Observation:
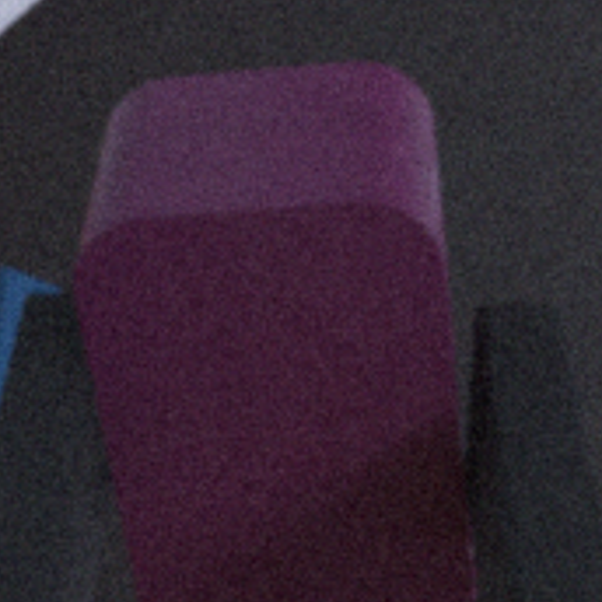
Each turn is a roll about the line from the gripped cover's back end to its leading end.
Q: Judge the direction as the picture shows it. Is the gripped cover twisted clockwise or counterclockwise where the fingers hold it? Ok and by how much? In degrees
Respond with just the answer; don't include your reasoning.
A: Counterclockwise, 8 degrees
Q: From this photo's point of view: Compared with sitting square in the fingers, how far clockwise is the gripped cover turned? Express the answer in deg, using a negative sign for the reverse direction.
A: -8
